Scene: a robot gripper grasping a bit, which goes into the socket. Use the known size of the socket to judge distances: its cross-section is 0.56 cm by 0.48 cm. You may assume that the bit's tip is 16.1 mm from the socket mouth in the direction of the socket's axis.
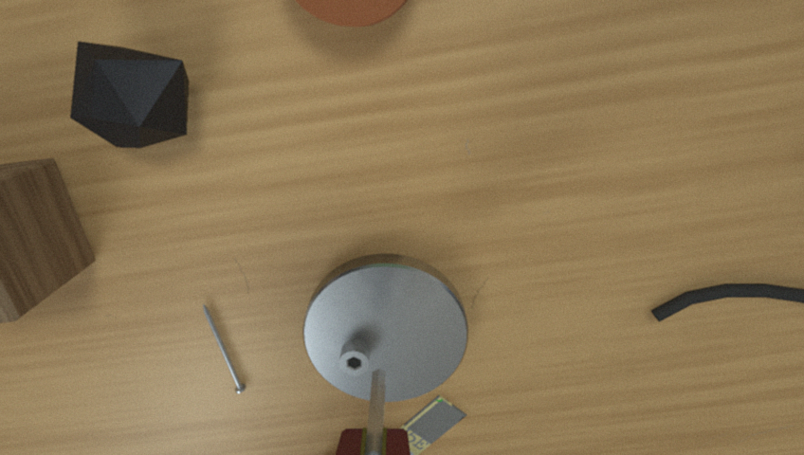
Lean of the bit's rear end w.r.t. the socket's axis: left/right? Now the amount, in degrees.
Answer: 0°

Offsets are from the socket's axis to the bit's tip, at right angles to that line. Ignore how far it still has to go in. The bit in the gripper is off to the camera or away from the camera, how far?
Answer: To the camera, 10 mm.
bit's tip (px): (379, 374)
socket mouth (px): (354, 363)
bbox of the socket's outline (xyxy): [347, 358, 360, 369]
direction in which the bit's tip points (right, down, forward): [0.00, -0.38, 0.93]
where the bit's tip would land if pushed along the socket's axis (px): (381, 344)
